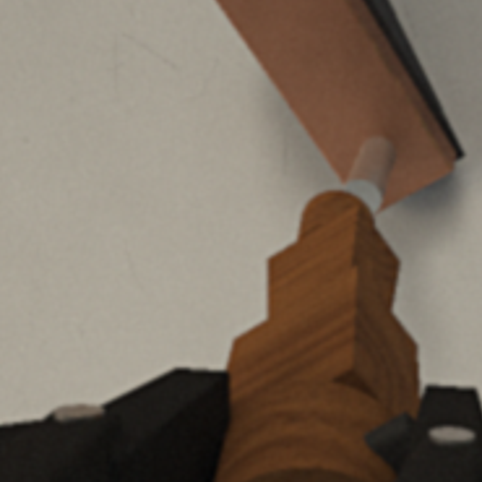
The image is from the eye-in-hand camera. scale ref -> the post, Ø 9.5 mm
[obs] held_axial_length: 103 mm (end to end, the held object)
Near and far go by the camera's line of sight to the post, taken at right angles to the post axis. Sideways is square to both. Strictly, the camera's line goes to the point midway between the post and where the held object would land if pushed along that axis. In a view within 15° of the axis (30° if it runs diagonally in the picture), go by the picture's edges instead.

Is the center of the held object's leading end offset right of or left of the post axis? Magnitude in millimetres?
left, 2.5 mm
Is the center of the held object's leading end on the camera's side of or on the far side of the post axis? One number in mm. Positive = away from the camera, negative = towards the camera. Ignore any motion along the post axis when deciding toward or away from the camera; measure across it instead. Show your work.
Leading end at [338, 224], post at [361, 198]
Gap along the axis ≈ 24.2 mm
Pushed straight on, it lands at [354, 186]
Its miss has a component of 8.1 px towards the camera
Scale that way ≈ 3.92 px/mm
Offset = 8.1 / 3.92 = 2.1 mm
Answer: -2.1
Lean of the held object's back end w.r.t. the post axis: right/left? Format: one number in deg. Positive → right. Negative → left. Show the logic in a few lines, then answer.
Leading end at [338, 224]
50 mm back along its center line: [327, 336]
If it were straight, that would be at [291, 335]
The difference has a component of 33.8 px right
At about 6.09 px/mm, that's 33.8 / 6.09 = 5.6 mm
Its back end leans asin(5.6 / 50) = 6° that way, so its leading end points left
Answer: 6
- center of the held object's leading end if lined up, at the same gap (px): [346, 237]
